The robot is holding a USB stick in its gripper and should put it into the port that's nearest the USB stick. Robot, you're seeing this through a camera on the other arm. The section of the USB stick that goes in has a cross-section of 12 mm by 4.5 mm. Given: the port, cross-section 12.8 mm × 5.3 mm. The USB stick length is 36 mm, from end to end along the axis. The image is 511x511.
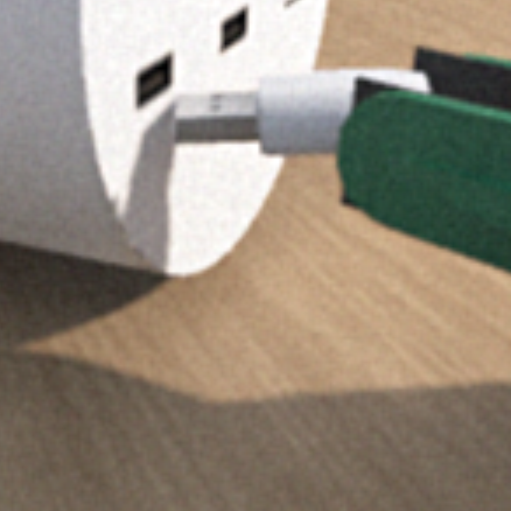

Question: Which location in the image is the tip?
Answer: [176, 118]
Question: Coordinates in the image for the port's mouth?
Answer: [154, 80]
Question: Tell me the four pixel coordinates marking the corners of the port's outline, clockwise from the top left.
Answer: [135, 74], [173, 51], [172, 85], [135, 110]
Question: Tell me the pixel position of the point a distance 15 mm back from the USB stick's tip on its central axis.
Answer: [279, 114]
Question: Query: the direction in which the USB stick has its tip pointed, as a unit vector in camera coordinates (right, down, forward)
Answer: [-0.99, 0.03, 0.14]
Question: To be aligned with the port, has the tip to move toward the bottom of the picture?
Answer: no
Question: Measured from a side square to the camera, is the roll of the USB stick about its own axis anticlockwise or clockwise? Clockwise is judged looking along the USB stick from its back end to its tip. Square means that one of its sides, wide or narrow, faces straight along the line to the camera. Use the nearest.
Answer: anticlockwise
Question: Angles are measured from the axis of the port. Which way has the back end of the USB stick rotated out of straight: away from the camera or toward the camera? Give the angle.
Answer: Away from the camera, 17°
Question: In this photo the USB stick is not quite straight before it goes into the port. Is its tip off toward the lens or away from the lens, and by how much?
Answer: Toward the lens, 17°
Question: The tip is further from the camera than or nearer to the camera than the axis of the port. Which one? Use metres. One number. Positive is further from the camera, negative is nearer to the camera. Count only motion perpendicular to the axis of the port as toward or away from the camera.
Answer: 0.0050
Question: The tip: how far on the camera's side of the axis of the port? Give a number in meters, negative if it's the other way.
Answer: -0.0050
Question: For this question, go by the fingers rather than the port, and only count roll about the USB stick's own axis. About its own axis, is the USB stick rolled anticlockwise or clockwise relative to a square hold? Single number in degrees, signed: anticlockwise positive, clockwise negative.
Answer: 1
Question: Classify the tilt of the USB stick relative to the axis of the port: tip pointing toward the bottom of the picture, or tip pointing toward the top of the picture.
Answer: down
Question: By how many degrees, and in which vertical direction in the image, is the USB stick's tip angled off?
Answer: 10° down
